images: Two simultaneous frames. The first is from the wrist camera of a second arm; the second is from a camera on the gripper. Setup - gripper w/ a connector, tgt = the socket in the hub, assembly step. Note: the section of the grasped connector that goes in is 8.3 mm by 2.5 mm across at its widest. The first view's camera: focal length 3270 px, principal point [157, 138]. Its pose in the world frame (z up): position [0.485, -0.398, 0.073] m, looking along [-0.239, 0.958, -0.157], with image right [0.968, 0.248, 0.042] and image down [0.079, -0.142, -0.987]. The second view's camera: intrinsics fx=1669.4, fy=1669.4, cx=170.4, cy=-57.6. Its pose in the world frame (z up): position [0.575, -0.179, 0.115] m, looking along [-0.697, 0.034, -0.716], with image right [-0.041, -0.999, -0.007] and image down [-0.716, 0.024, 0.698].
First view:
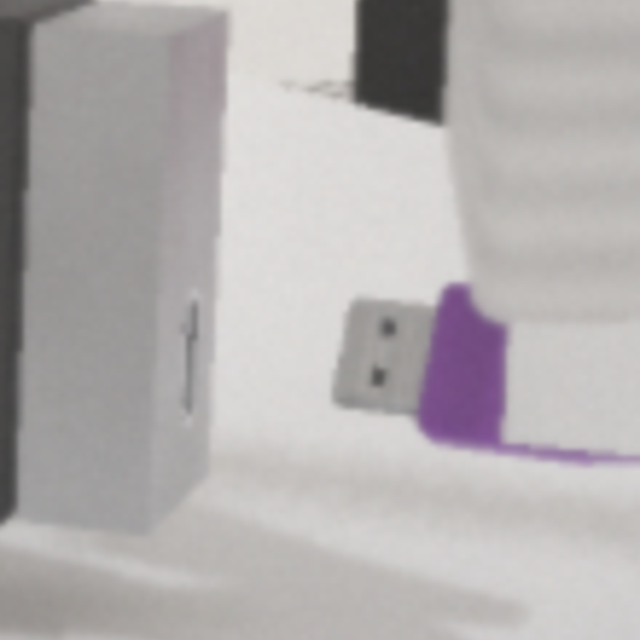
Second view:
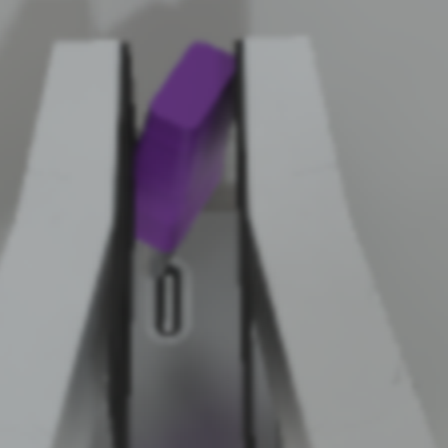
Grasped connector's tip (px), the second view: [164, 247]
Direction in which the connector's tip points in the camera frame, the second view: [-0.11, 0.71, 0.70]
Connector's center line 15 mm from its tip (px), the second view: [182, 149]
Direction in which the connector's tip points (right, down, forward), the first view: [-0.92, -0.09, 0.38]
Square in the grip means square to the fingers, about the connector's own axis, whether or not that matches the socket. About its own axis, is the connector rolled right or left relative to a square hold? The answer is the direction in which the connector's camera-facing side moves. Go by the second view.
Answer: Left
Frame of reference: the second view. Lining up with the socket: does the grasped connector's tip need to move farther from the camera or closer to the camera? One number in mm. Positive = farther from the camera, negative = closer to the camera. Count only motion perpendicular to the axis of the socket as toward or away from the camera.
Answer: 1.6
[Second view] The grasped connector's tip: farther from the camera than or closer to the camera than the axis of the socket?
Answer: Closer
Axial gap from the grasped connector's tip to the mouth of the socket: 11.3 mm
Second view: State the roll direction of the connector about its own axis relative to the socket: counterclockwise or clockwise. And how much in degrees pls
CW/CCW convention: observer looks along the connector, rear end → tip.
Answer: 26° clockwise
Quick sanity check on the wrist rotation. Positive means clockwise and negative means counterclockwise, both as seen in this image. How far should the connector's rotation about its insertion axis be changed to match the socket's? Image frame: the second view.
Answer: -26°
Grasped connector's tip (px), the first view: [344, 351]
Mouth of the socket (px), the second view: [168, 299]
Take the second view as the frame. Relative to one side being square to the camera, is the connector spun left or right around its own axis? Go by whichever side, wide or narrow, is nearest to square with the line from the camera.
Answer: Left
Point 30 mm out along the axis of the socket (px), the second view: [155, 107]
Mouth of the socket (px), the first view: [190, 358]
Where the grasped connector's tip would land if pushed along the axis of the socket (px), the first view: [191, 336]
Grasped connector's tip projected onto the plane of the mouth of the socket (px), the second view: [169, 313]
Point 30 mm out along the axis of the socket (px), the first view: [603, 398]
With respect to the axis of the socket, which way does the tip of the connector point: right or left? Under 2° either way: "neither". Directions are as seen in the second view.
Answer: Left
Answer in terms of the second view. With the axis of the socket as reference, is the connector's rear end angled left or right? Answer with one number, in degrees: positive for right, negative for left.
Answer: 8
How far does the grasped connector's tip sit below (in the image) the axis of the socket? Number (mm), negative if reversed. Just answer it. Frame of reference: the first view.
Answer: -1.6
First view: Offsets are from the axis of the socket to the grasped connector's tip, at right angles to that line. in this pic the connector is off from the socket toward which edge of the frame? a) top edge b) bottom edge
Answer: a
